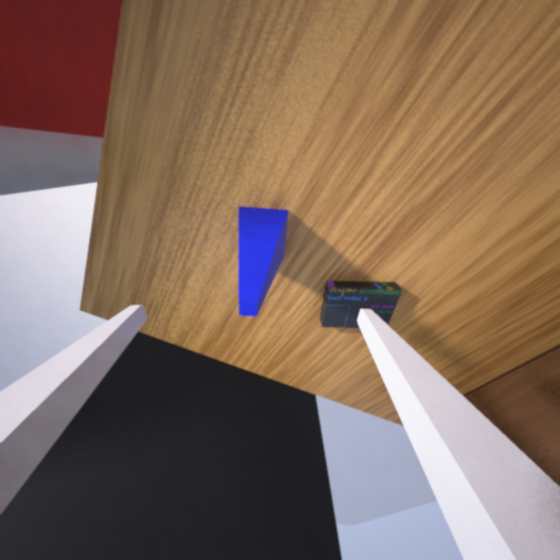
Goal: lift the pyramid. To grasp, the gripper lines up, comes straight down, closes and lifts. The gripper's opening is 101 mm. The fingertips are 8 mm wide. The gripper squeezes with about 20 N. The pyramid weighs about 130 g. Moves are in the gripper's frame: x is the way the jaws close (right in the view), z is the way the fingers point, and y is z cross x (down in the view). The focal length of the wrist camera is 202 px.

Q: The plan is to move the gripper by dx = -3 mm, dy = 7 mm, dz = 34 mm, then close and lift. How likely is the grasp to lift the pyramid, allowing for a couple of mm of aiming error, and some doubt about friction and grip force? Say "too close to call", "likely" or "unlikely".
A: likely

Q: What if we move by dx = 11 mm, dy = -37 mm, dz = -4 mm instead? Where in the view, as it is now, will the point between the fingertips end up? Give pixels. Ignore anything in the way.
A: (278, 241)

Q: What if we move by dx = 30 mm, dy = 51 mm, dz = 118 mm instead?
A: (293, 278)
